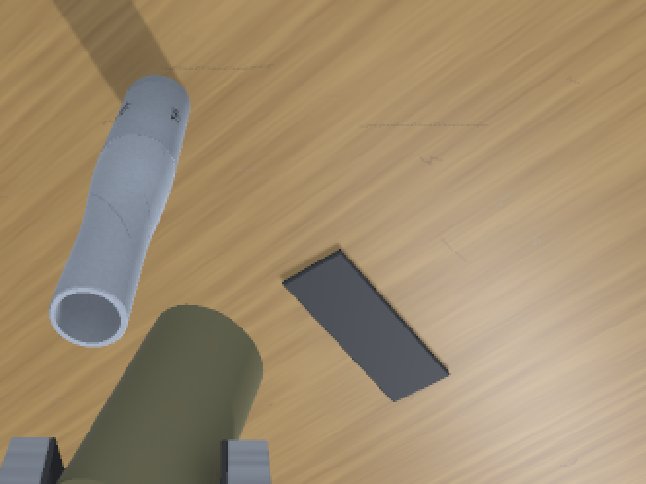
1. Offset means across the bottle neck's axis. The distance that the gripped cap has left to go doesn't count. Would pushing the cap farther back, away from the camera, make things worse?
No

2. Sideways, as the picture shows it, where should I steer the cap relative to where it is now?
Further left

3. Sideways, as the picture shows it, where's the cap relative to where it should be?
Too far right

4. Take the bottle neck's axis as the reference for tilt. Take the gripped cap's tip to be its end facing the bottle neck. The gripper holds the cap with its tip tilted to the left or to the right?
The tip is tilted to the right.

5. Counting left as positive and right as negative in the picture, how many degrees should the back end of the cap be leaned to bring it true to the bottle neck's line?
-17°
